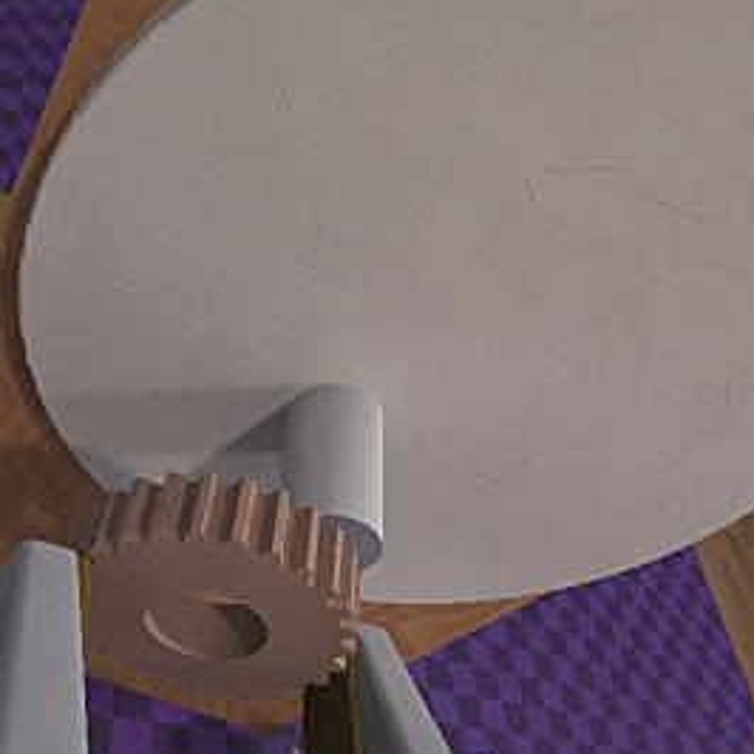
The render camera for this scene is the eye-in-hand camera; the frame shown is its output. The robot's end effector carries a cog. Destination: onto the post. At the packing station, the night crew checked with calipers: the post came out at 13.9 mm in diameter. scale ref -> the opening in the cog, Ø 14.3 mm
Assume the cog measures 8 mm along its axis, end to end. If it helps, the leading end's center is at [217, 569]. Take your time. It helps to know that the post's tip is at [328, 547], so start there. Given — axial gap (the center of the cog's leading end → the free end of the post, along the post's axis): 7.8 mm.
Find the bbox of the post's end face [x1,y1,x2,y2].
[275, 514, 383, 576]
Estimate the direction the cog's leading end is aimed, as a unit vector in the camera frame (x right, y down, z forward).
[0.16, -0.76, 0.64]
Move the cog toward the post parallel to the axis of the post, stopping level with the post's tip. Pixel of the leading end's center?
[225, 518]
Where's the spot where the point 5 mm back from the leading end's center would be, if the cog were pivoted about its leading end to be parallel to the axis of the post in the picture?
[212, 605]
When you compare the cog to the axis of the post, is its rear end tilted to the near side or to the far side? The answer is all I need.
near side
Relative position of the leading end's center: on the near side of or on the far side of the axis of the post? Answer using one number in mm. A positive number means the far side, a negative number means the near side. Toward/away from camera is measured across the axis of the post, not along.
-4
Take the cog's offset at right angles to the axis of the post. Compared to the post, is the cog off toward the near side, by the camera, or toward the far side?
Toward the near side, 4 mm.
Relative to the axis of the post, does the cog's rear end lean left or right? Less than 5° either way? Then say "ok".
ok
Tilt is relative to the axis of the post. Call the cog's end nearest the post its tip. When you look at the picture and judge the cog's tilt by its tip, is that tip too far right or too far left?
The tip is too far right.
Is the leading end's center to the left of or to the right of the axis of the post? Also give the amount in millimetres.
left, 13 mm
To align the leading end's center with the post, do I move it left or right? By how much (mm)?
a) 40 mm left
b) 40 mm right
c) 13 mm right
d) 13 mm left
c
